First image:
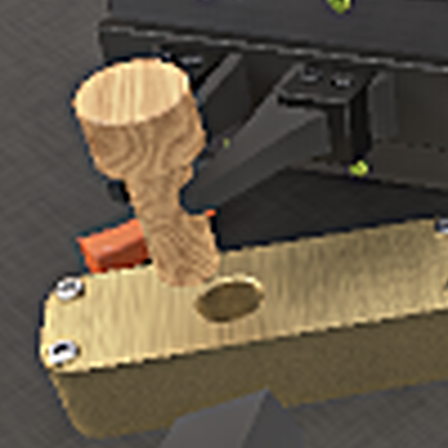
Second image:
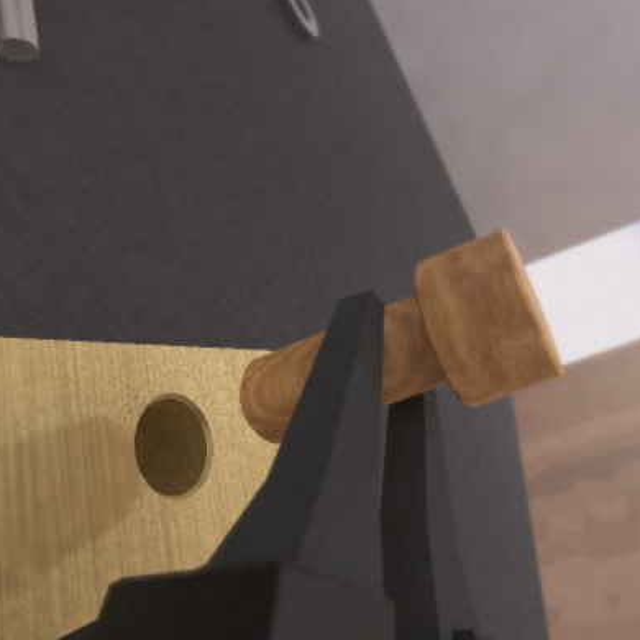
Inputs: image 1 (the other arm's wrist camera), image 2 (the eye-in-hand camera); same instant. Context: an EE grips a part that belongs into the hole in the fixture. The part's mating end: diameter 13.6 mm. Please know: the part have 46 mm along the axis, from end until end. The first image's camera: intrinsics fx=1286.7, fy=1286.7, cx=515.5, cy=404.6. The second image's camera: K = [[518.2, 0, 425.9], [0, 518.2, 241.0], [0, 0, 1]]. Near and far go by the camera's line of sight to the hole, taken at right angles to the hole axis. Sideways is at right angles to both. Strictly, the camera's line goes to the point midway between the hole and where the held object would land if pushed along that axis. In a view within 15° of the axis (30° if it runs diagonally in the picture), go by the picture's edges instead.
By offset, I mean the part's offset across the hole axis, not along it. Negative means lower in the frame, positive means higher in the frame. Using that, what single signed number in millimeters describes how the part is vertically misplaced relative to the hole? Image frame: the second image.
+1.4 mm
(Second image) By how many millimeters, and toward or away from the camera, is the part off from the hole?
6.4 mm away from the camera.
